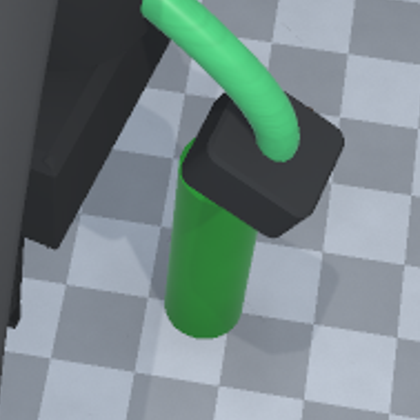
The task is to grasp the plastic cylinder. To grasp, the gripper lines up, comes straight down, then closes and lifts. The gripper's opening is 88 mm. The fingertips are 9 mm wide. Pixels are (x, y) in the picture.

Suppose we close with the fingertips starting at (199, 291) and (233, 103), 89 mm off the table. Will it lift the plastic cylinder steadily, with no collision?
Yes.
